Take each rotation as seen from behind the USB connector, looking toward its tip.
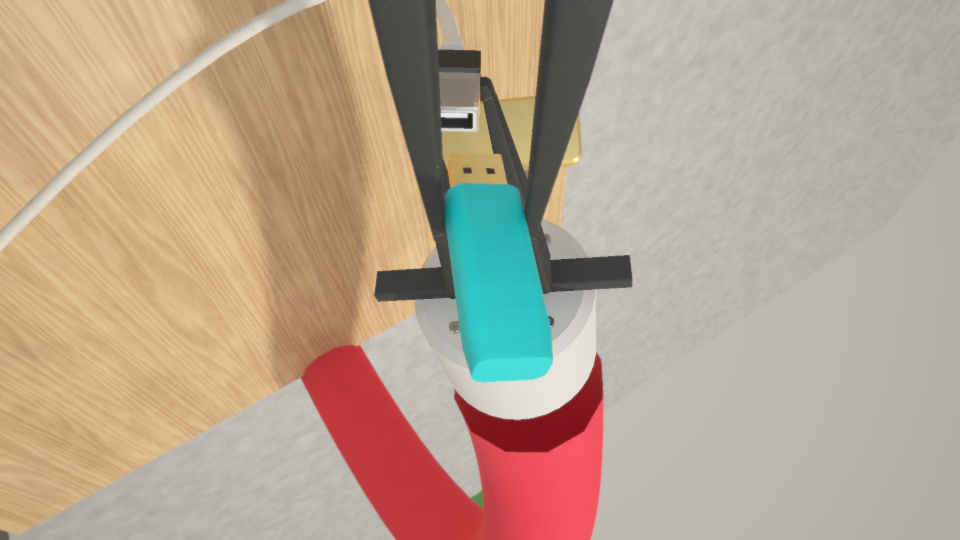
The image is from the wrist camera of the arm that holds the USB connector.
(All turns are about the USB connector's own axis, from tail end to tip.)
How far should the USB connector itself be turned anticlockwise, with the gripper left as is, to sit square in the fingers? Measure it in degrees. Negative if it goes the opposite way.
10
